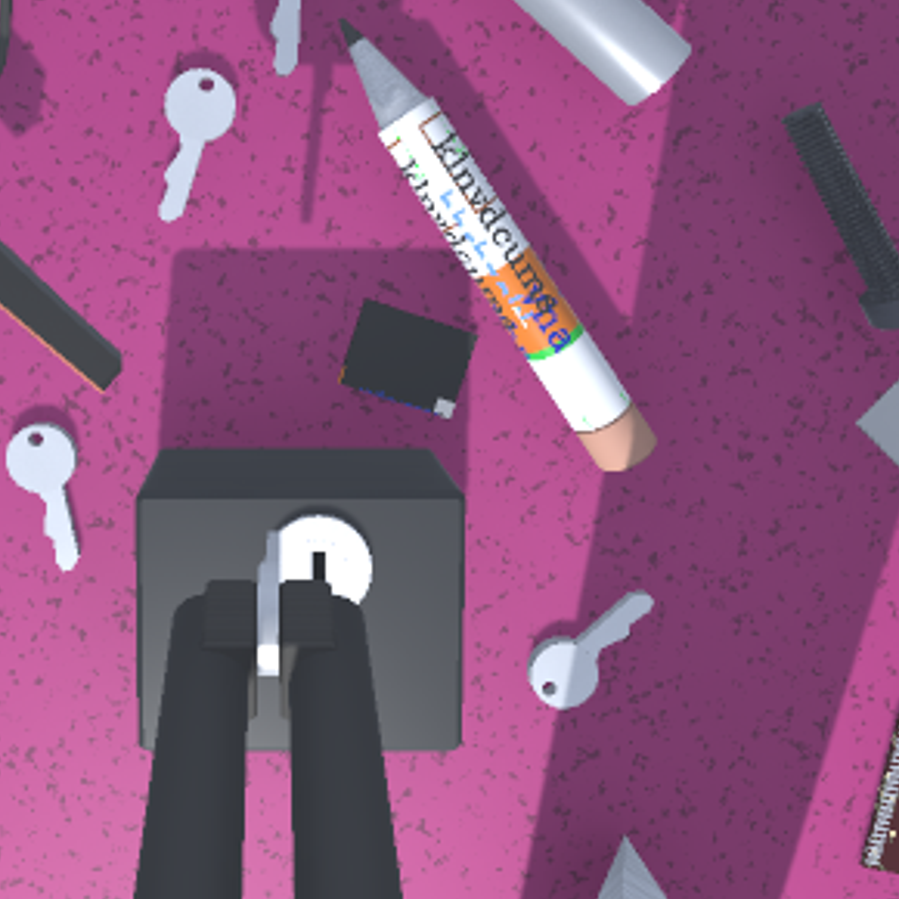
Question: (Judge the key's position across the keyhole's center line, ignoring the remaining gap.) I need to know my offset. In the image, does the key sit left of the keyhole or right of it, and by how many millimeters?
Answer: Left of it, 9.2 mm
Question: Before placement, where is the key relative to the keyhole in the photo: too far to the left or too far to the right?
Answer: It's too far to the left.
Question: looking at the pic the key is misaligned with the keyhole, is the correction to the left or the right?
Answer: to the right
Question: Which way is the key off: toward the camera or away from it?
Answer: Toward the camera, 9.8 mm.
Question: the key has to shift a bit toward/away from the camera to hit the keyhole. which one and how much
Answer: away, 9.8 mm
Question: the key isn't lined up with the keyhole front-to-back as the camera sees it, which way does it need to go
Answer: back, away from the camera
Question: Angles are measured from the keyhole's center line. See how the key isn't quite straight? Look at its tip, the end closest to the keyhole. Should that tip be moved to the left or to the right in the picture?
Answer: Left
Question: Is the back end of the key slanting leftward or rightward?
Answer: It slants leftward.
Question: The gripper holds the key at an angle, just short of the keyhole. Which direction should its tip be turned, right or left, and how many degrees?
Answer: Left, 2 degrees
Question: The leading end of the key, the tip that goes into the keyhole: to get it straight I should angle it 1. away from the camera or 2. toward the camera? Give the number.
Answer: 1
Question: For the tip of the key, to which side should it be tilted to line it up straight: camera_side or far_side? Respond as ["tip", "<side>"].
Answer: ["tip", "far_side"]
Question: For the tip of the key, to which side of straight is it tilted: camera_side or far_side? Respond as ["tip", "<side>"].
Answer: ["tip", "camera_side"]
